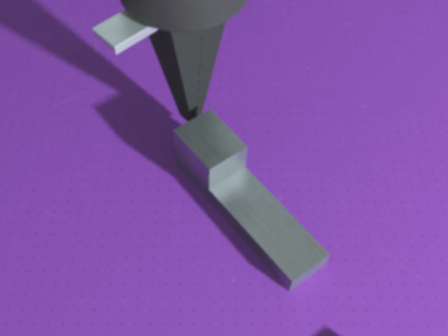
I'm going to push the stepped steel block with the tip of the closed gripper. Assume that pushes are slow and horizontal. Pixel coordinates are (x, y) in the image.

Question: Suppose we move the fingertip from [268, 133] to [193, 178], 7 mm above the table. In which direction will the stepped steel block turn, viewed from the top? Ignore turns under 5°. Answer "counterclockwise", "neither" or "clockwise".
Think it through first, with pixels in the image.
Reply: In the image, it goes mostly left.
The center of mass is at [235, 187]. Projected to the push's height, it's at [234, 193].
The push's line passes above the center of mass.
Pushing left, above the center of mass, turns it counterclockwise.
Answer: counterclockwise
